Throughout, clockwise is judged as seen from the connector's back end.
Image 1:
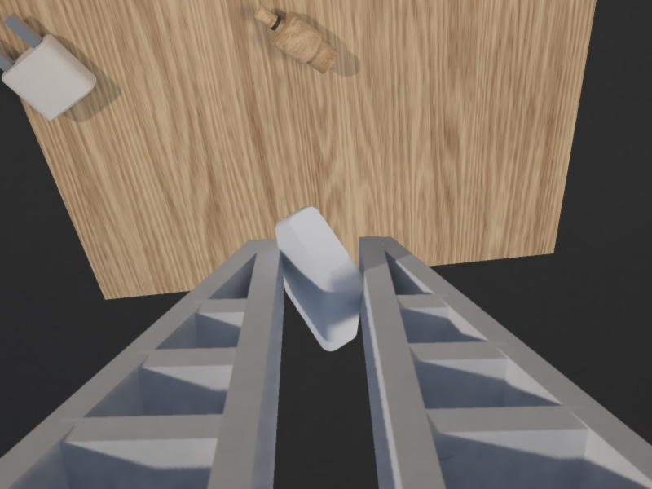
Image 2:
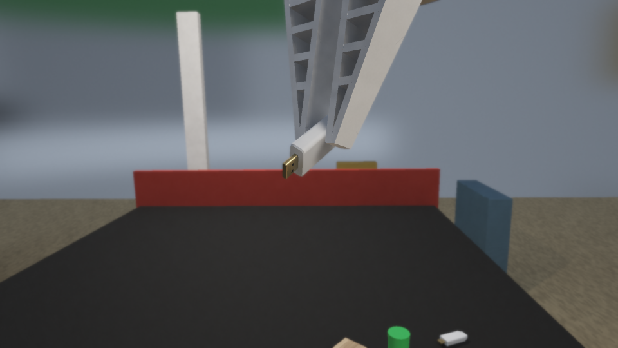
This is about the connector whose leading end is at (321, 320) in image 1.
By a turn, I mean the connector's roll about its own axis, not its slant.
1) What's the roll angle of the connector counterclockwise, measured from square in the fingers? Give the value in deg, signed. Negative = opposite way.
31
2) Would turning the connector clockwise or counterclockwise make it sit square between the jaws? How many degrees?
Clockwise, 31°
